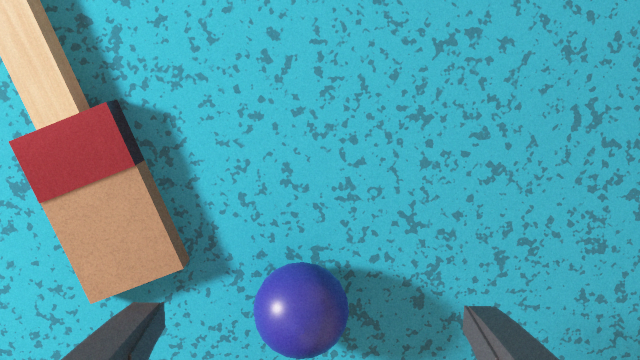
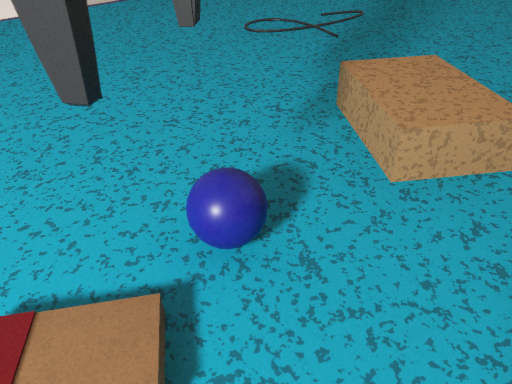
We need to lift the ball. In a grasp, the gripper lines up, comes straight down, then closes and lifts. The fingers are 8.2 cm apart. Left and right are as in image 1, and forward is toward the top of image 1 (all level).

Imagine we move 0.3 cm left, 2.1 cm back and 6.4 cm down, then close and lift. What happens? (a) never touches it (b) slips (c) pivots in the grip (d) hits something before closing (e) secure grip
e

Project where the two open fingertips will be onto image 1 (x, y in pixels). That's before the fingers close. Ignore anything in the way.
(201, 296) and (413, 298)

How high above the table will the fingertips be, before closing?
2.2 cm

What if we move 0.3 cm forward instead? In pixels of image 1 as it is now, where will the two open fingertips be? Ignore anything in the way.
(164, 303) and (463, 307)

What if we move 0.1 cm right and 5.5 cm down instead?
(206, 251) and (431, 254)
